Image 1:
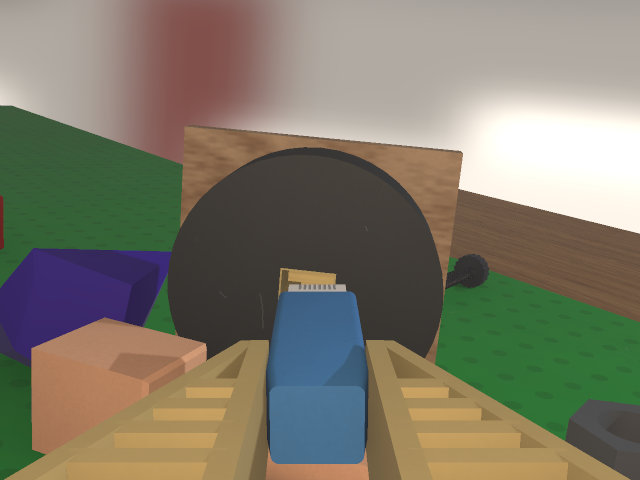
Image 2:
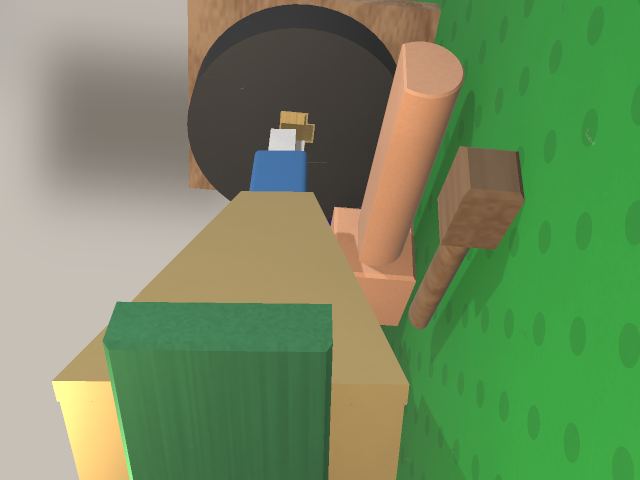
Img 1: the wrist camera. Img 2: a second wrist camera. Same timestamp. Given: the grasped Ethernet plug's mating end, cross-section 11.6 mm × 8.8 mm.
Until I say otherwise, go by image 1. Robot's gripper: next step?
Tilt the grasped Ethernet plug's rear end 5° to the left, pivoting on its leading end. Roll it 5° clockwise, as seen from its rear end. Move the grasped Ethernet plug 3 mm to the left and 3 mm further from the camera. Then push it straight in.
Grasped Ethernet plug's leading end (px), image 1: (317, 299)
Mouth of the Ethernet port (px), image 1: (306, 287)
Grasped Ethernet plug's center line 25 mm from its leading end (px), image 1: (317, 342)
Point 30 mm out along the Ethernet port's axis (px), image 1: (290, 332)
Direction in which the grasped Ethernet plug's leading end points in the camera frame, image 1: [0.00, -0.23, 0.97]
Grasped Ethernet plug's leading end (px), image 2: (283, 148)
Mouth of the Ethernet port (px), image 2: (292, 131)
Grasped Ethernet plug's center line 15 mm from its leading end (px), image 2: (281, 175)
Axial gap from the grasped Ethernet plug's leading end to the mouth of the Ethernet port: 15 mm
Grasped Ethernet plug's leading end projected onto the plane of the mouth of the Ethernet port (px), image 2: (285, 120)
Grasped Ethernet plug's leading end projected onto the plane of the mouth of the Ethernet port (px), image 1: (323, 279)
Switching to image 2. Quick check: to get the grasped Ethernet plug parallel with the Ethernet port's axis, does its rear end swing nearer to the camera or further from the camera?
Further
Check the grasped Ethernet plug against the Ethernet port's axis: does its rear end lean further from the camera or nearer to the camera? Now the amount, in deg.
5° nearer
